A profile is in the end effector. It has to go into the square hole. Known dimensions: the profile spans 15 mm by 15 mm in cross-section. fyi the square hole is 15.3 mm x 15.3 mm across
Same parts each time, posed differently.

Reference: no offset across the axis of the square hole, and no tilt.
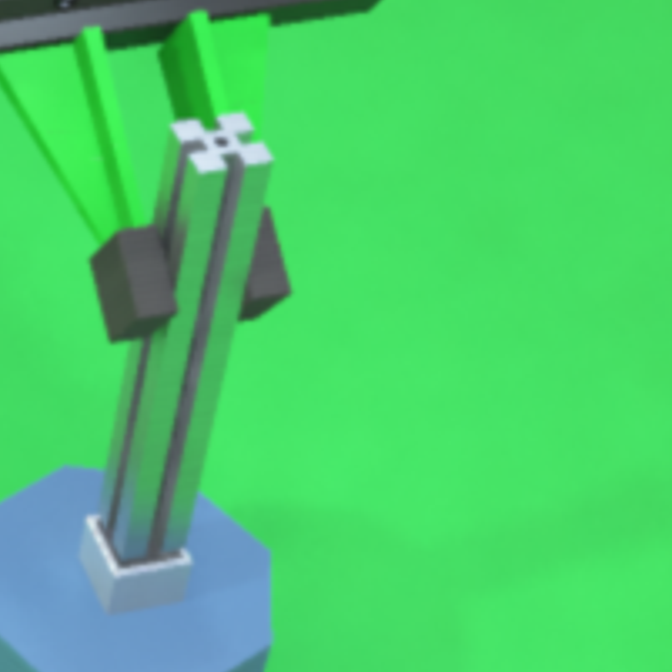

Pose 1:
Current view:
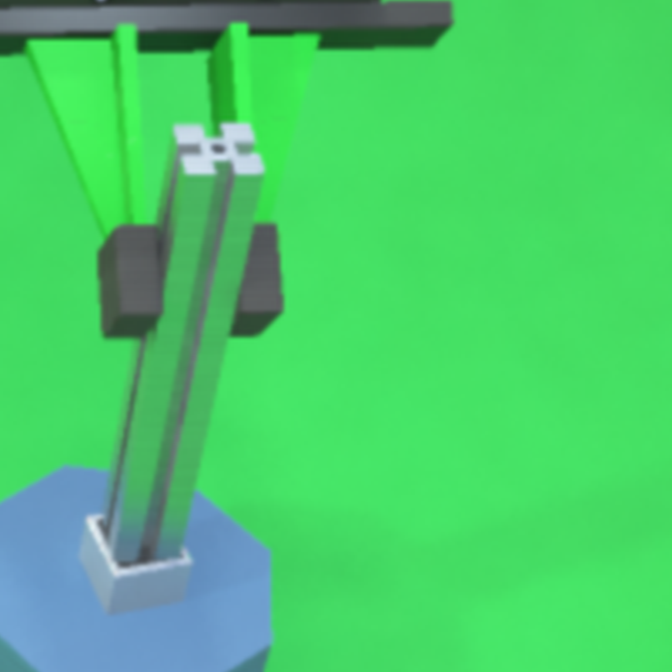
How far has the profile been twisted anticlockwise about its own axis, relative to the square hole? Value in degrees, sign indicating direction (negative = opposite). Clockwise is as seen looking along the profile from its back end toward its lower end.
-12
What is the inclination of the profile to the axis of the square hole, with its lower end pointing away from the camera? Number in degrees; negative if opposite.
0
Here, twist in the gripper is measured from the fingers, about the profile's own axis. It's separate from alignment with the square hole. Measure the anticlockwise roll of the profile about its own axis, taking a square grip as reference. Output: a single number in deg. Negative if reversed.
0
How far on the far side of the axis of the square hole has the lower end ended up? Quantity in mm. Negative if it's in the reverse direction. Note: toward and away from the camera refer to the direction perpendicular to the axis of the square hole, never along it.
0.1

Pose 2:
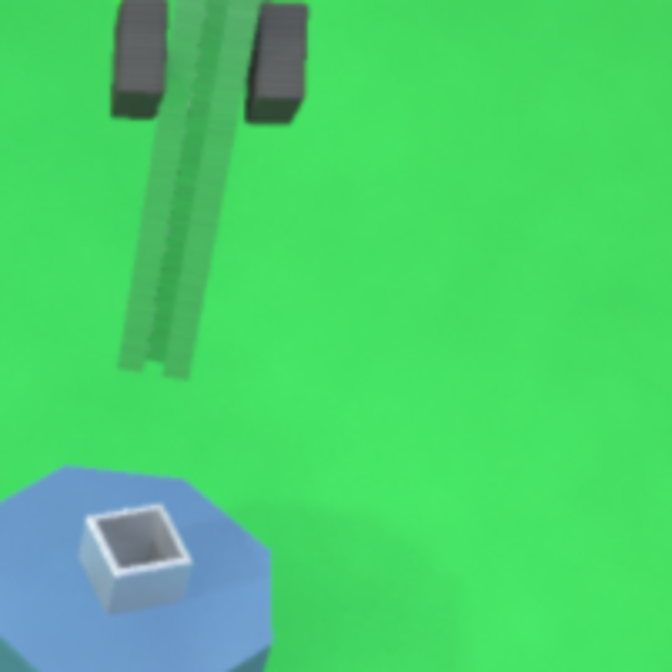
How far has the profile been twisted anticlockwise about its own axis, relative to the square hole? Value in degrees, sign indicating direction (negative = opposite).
-29
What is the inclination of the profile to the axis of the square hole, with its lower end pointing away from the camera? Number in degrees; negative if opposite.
1
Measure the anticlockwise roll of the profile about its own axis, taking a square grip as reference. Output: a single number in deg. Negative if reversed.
-8
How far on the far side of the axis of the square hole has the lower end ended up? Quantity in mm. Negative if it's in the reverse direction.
6.0

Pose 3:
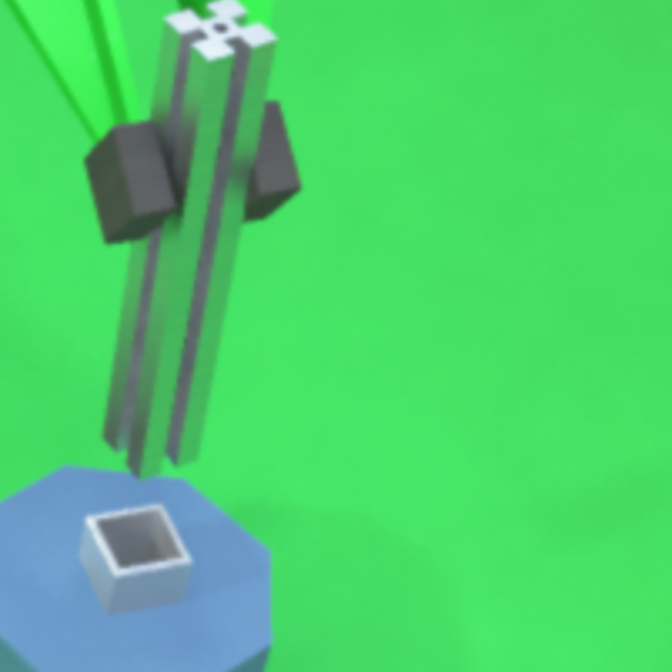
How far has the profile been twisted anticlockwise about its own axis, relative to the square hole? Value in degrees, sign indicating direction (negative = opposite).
11
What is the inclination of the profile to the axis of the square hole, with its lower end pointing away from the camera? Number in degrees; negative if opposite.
-1
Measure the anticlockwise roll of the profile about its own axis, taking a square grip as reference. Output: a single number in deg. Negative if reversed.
11
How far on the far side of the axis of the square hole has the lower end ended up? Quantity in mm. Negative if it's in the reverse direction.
3.0

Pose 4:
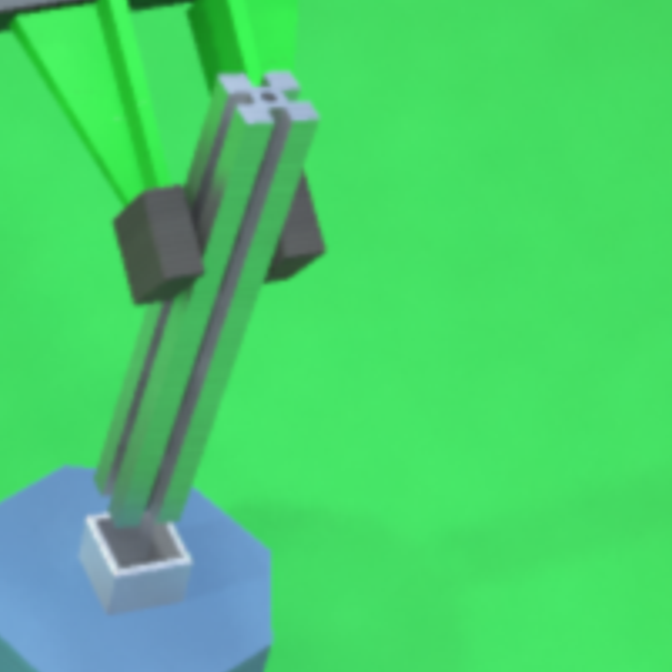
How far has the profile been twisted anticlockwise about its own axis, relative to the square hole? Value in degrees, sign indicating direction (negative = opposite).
-1
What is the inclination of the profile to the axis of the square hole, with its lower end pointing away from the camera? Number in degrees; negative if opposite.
-3
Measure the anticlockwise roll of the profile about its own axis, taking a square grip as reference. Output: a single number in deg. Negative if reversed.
-2
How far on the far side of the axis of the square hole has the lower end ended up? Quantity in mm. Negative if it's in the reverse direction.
0.3

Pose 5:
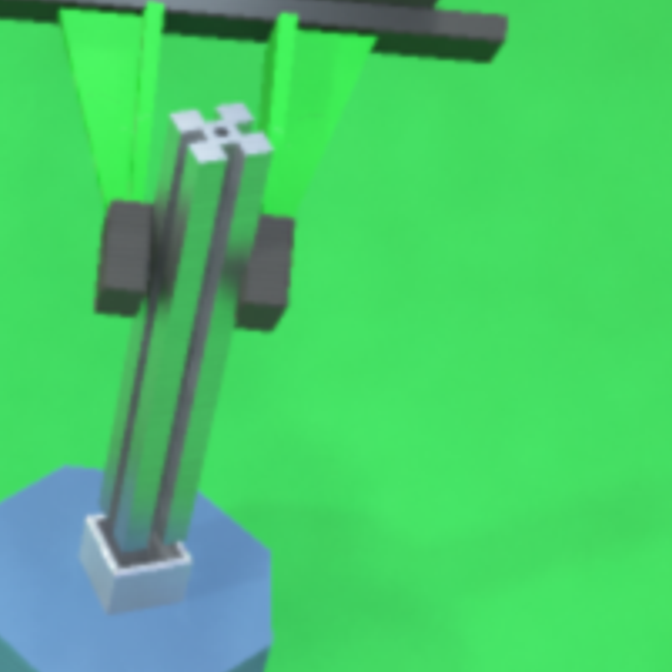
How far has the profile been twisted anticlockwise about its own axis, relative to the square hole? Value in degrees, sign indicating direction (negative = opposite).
0
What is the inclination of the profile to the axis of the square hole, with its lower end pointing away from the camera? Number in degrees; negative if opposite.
0
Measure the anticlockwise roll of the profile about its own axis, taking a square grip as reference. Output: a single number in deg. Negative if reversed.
23
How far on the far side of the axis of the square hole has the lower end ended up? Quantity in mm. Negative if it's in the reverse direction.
0.1

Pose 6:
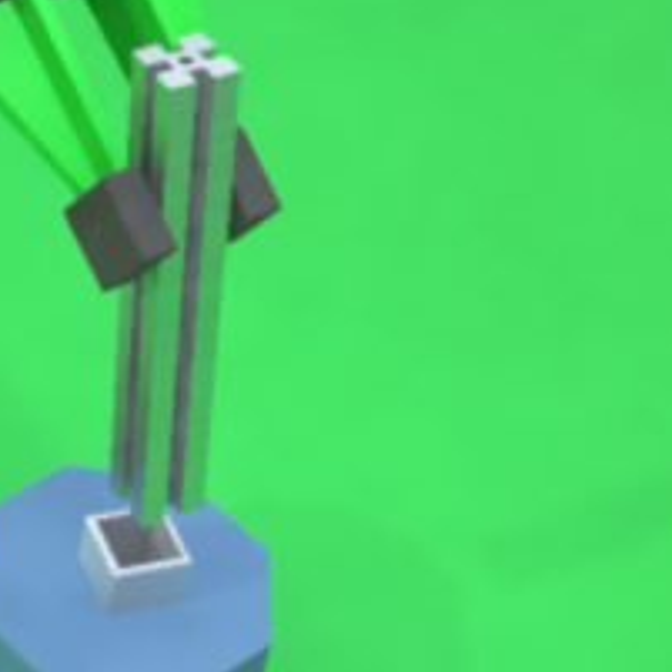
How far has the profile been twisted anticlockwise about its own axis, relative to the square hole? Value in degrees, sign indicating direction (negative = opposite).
7
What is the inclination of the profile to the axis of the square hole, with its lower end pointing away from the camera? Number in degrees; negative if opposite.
-5
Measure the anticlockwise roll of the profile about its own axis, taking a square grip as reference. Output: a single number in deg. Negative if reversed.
-8
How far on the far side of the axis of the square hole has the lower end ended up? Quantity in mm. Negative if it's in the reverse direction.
-1.9

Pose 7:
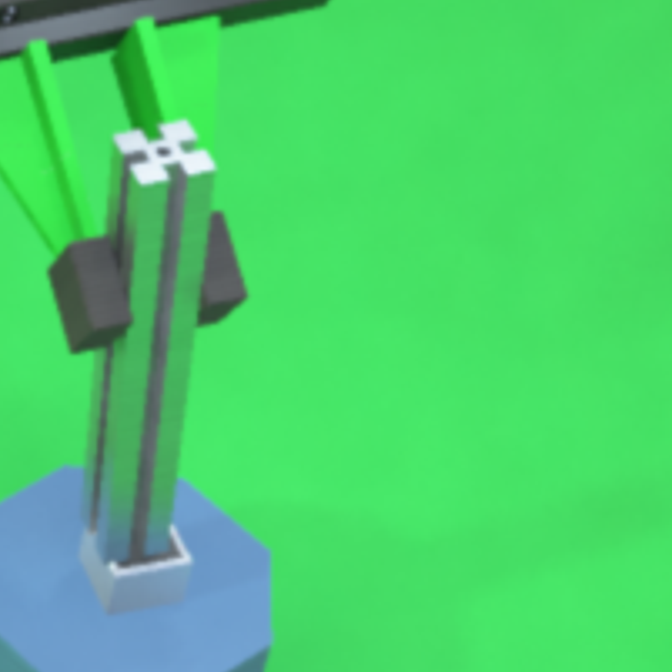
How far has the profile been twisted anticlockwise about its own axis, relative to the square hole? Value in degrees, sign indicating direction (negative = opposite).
0
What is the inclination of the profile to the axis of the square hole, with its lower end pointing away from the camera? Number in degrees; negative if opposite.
2
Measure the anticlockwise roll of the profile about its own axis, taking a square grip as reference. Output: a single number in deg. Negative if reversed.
0
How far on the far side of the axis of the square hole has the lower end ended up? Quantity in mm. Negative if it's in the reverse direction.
-1.6
